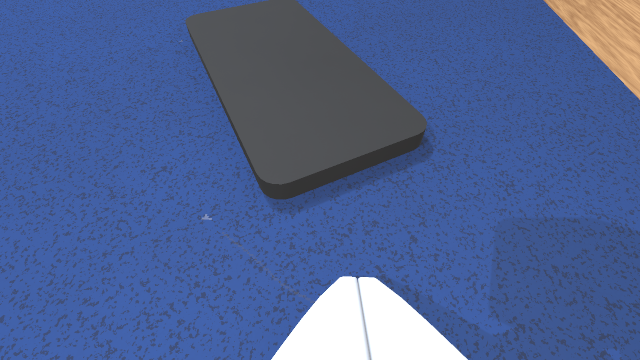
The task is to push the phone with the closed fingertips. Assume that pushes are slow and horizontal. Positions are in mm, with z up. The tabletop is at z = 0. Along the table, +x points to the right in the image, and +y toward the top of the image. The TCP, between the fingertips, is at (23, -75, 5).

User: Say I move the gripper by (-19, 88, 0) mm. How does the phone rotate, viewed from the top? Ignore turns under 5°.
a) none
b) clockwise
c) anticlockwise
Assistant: a

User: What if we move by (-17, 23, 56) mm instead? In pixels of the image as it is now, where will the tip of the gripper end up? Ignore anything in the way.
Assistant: (290, 71)

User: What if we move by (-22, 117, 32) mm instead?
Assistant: (296, 6)

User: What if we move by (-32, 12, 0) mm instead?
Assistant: (256, 245)

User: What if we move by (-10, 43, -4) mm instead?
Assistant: (323, 179)

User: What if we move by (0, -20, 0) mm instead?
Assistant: (363, 359)

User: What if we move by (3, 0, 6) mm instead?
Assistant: (371, 275)
